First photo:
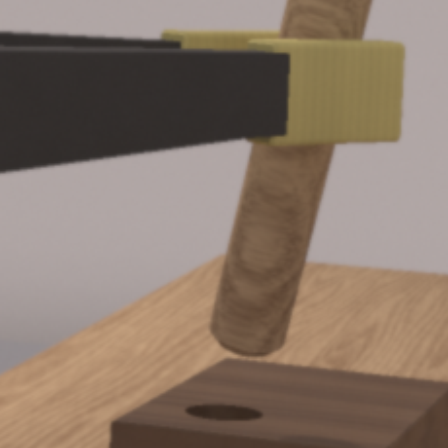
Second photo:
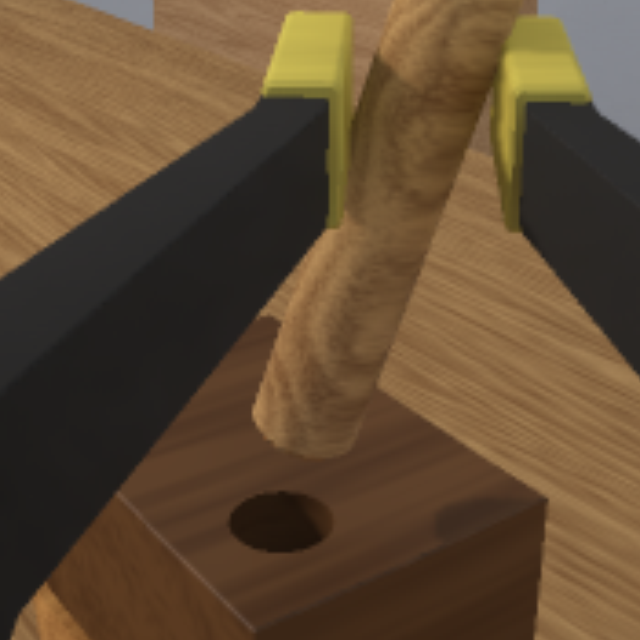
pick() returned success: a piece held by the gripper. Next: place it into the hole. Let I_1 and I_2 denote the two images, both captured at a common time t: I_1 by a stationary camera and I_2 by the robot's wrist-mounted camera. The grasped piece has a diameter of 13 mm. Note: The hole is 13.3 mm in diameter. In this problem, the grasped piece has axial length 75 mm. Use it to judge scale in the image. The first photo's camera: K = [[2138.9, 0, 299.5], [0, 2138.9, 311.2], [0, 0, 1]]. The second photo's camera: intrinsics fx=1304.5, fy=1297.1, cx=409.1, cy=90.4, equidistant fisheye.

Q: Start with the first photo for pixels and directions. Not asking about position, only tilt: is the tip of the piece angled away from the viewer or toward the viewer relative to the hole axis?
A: Away

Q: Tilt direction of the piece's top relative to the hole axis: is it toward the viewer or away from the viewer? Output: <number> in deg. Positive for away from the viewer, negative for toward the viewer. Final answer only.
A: -15
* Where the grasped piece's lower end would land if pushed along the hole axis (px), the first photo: (239, 414)
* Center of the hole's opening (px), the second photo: (281, 521)
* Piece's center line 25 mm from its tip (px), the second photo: (361, 266)
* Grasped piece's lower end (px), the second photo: (299, 437)
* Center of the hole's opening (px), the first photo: (224, 412)
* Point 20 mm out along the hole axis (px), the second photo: (277, 387)

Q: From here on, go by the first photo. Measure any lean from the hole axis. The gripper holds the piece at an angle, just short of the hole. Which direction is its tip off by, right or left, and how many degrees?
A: Left, 9 degrees
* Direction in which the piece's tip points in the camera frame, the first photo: [-0.23, 0.89, 0.39]
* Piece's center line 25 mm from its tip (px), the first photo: (277, 208)
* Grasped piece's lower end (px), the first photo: (244, 345)
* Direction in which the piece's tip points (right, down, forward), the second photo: [-0.32, 0.90, 0.30]
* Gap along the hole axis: 12 mm
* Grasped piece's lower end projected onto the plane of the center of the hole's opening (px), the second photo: (301, 514)
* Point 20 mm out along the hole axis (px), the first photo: (231, 295)

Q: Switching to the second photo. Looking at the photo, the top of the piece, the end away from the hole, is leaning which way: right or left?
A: right

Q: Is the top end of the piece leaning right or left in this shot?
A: Right.

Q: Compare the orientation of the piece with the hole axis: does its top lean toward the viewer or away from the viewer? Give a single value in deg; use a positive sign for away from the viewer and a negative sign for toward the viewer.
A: -3
